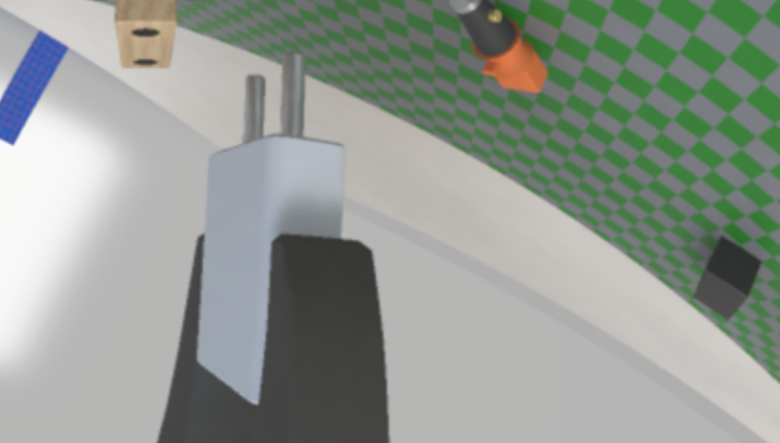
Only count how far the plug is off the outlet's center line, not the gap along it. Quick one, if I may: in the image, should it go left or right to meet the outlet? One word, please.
left

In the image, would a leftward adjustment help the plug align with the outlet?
Yes

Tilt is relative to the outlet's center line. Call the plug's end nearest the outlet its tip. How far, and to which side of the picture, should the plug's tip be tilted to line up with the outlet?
3° to the left

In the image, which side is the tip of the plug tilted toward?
Right

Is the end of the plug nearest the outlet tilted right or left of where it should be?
right

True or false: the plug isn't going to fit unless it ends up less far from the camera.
True
